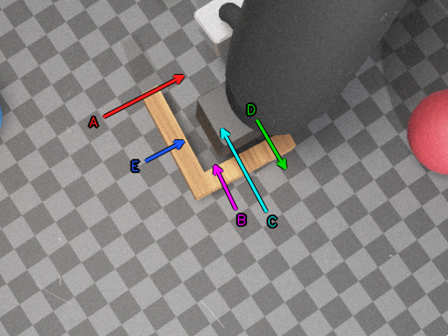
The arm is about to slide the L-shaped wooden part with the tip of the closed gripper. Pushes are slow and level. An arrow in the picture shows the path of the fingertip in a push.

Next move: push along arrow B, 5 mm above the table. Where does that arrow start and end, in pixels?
From (235, 208) to (215, 166)

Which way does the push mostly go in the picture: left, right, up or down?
up

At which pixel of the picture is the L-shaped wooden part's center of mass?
(208, 151)

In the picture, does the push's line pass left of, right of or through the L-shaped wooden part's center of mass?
Through it

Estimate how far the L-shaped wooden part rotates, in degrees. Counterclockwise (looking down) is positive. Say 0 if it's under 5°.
0
